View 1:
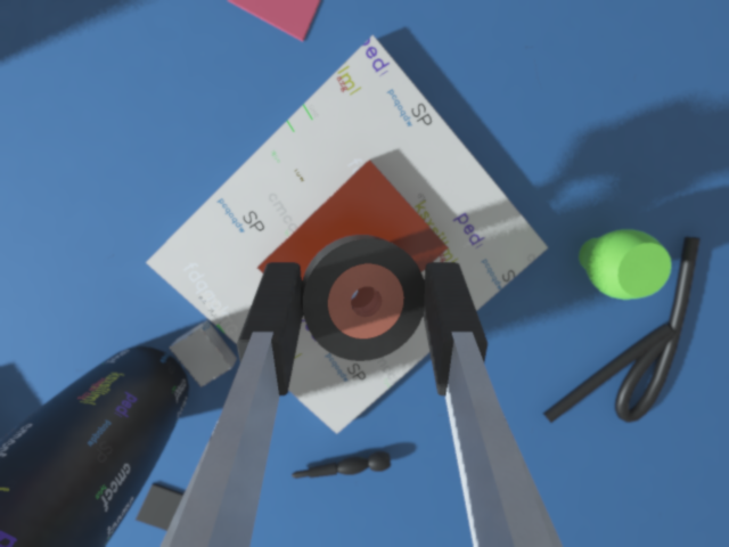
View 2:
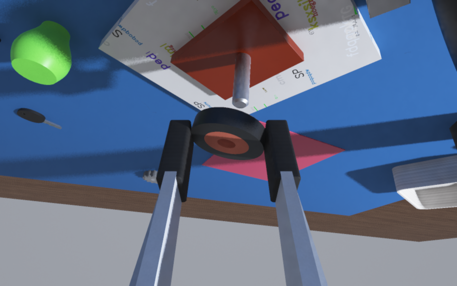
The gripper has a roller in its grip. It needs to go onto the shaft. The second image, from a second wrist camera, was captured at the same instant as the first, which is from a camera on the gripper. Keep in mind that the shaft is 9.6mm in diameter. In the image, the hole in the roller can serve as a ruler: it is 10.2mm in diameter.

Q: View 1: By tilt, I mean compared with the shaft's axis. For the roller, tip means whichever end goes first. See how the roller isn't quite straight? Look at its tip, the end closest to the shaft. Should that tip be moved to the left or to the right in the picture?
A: Right

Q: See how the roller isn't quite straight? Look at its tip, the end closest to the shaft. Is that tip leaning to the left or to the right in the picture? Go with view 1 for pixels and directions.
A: Left

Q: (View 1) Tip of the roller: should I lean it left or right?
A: Right.

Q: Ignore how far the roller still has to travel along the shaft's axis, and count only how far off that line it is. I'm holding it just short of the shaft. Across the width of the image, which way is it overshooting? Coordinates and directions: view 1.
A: To the right.

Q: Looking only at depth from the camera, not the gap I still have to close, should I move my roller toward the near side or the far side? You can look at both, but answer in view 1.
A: Toward the far side.

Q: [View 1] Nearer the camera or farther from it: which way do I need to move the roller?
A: Farther from it.
